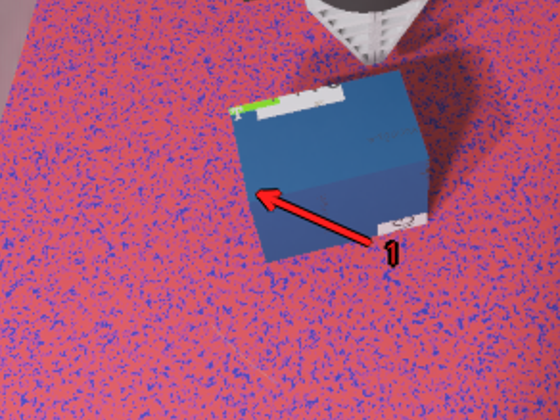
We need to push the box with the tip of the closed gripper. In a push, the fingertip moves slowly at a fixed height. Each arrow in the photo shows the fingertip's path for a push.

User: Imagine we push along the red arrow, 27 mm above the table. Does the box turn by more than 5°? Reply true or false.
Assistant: true
